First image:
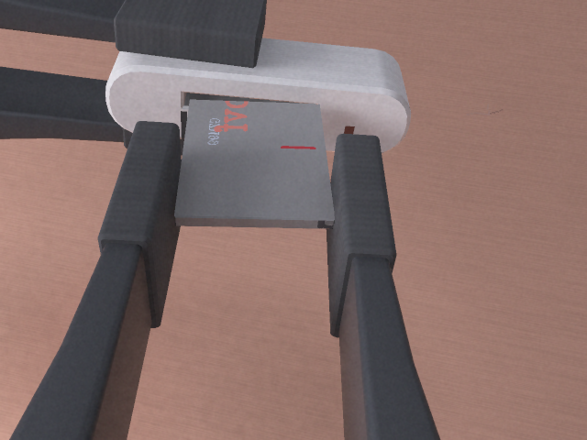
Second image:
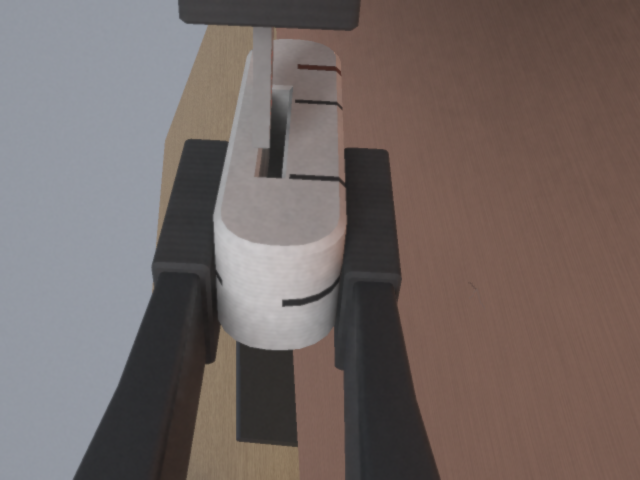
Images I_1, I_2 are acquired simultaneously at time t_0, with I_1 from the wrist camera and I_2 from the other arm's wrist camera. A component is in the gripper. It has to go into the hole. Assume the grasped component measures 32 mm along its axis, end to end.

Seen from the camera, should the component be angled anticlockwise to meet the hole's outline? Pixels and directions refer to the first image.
No

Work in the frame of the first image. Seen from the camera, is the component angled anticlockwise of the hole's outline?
Yes

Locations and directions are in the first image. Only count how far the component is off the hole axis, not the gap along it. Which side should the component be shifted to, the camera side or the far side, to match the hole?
The far side, 2 mm.

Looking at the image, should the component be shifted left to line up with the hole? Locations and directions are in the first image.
Yes

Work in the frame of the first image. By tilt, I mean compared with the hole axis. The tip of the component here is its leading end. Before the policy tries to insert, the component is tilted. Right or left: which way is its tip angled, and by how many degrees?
Left, 2 degrees

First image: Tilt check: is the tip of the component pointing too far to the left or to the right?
left
